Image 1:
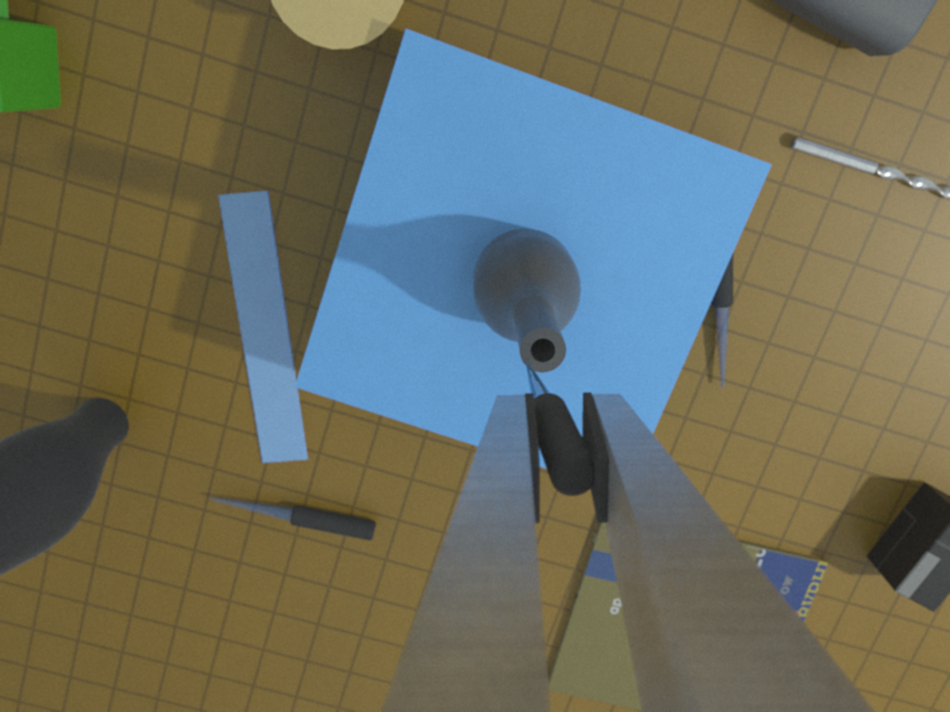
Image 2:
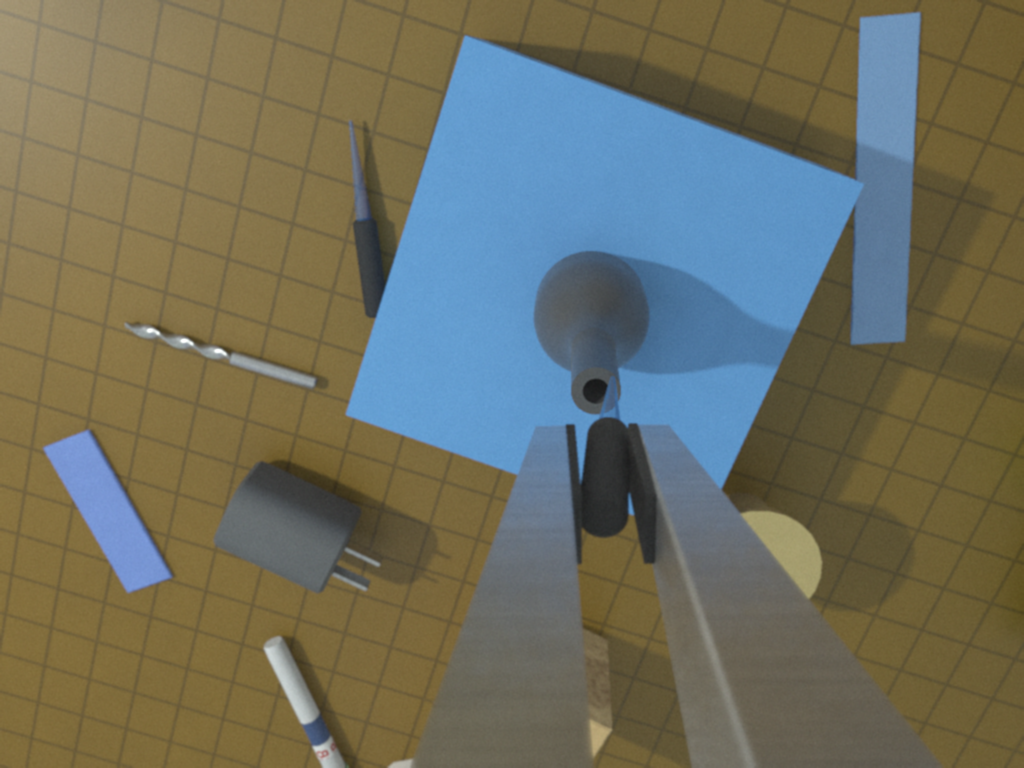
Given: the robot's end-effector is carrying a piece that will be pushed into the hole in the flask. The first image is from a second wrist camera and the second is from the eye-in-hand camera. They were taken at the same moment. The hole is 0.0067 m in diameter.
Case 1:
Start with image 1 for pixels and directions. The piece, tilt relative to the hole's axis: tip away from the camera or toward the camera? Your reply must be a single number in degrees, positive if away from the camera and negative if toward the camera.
0.5
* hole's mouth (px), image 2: [596, 391]
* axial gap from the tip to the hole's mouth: 1.1 mm
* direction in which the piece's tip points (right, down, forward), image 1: [-0.06, -0.27, 0.96]
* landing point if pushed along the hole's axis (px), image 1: [527, 364]
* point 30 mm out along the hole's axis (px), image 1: [552, 387]
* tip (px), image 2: [612, 378]
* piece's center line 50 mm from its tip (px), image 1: [555, 431]
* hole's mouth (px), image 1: [542, 350]
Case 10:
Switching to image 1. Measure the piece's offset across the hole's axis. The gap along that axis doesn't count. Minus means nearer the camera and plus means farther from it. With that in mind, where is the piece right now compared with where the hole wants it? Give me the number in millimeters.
+2.9 mm
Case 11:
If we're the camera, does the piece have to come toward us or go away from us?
toward us
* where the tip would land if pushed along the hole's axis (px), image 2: [612, 376]
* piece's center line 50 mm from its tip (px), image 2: [606, 461]
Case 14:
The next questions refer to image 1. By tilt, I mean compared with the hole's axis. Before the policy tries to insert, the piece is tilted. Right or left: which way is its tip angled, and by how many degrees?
Left, 3.6 degrees
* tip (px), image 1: [528, 365]
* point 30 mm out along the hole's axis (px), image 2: [598, 435]
